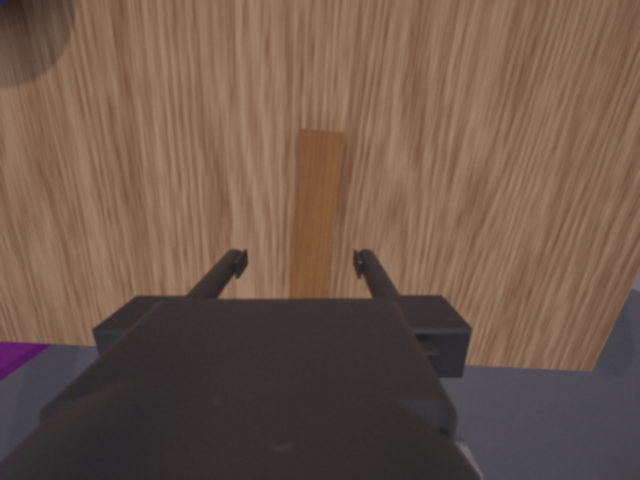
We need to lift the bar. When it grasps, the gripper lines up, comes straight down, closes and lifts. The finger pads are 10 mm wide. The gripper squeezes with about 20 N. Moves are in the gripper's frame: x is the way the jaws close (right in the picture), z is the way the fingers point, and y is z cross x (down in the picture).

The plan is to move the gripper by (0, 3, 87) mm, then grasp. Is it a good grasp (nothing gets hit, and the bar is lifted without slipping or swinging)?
Yes.
